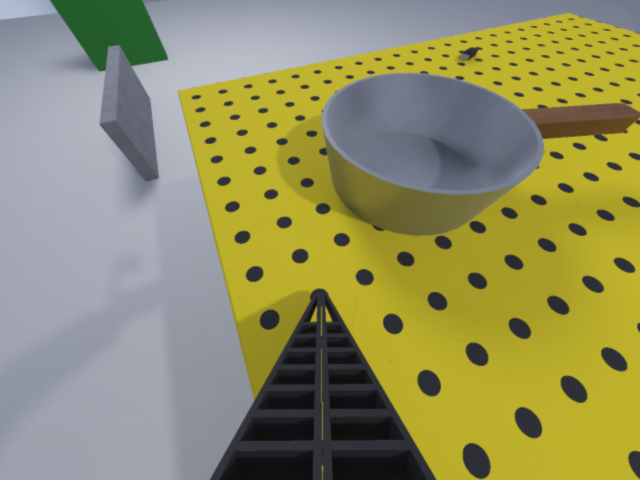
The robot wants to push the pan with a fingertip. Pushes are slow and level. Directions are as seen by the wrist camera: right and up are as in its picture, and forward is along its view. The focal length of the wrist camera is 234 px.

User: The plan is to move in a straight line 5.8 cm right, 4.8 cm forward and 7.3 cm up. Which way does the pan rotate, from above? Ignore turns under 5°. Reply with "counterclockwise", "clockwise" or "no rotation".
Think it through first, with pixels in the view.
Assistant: The push goes from (321, 298) to (390, 195).
In the view, it goes mostly up.
The center of mass is at (416, 158). Projected to the push's height, it's at (414, 164).
The push's line passes through the center of mass.
Pushing up, through the center of mass, slides it with almost no turn.
Answer: no rotation
